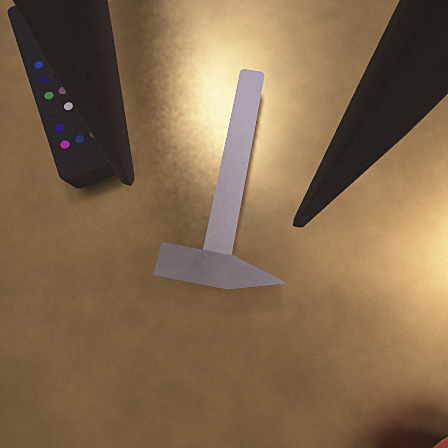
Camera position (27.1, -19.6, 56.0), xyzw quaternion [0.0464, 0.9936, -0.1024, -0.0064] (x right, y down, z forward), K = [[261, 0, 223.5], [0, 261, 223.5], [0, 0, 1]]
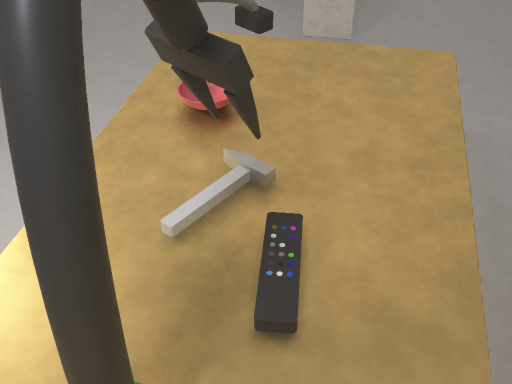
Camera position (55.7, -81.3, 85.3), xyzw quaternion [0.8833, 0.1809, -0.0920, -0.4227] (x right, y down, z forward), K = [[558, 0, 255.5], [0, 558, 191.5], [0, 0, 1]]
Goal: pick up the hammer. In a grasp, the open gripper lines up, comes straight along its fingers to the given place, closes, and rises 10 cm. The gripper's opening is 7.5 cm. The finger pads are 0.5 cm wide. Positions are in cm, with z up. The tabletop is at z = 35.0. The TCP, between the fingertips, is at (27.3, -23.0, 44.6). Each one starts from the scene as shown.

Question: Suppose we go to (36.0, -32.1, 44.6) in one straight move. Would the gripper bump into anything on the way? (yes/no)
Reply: no

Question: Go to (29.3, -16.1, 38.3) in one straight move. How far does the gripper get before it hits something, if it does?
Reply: All the way
